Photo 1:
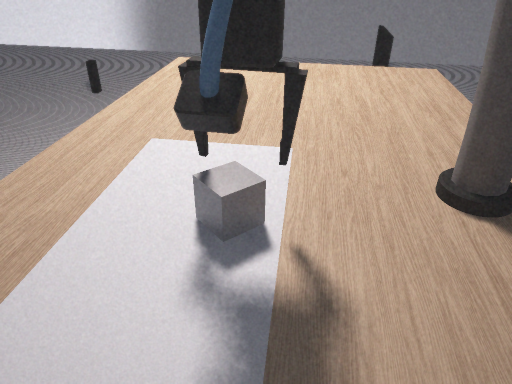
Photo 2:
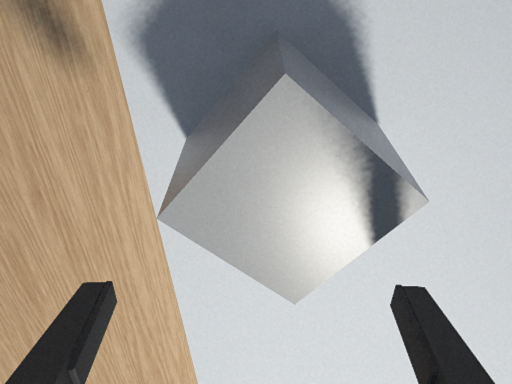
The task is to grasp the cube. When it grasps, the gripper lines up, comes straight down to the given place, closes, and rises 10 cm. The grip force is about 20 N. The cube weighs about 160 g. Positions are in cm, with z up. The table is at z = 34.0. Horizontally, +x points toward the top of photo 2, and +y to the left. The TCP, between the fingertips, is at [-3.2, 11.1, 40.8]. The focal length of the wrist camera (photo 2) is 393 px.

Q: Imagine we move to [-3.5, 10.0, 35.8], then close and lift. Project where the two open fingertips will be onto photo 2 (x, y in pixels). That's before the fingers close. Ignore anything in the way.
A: [183, 202] and [382, 204]

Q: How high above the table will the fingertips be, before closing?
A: 1.8 cm

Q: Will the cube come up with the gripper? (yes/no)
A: no

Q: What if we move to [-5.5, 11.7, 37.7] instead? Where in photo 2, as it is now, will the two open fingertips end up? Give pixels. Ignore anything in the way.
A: [136, 271] and [343, 273]

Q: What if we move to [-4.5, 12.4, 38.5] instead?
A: [105, 266] and [329, 269]
